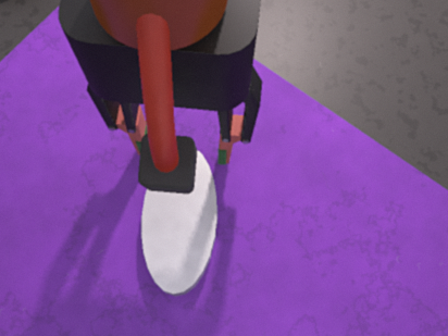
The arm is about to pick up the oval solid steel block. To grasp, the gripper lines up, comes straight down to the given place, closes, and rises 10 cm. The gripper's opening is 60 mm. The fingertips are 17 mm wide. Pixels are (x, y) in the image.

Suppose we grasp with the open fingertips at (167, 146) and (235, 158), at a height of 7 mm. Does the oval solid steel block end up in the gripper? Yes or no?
No
